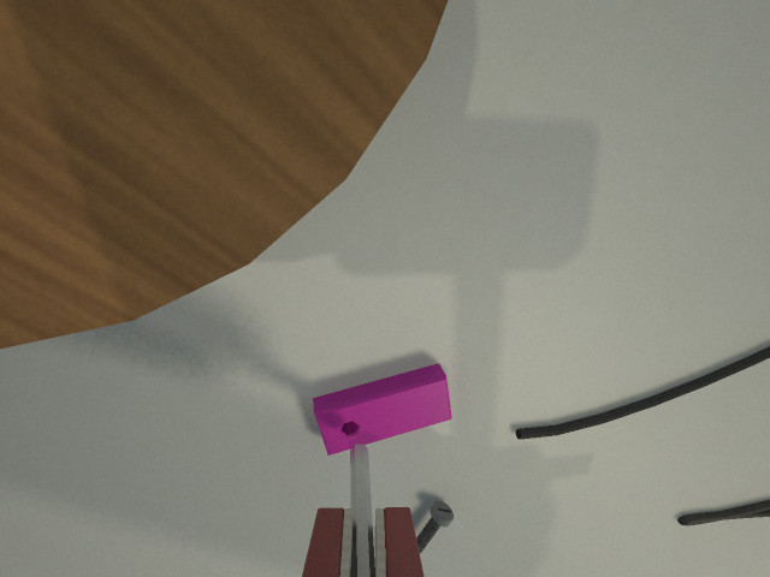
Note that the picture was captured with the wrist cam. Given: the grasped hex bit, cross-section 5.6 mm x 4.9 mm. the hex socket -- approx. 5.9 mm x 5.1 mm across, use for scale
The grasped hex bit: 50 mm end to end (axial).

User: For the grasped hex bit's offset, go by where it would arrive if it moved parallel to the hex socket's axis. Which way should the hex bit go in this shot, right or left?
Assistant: It should go left.
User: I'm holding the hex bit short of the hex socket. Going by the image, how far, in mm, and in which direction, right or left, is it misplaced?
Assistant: 1.8 mm, right
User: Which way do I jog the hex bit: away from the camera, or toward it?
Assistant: toward
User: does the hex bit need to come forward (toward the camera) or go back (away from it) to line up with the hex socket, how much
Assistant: forward, 2.2 mm
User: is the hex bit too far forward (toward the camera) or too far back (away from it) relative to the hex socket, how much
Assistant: too far back, 2.2 mm
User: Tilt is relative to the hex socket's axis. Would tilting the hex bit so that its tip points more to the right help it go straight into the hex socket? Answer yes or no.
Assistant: no
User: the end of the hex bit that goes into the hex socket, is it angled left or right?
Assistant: right
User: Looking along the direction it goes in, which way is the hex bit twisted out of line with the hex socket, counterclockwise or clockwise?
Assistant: It's twisted 13° clockwise out of line.
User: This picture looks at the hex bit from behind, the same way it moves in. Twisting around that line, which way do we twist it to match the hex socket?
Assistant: Counterclockwise.
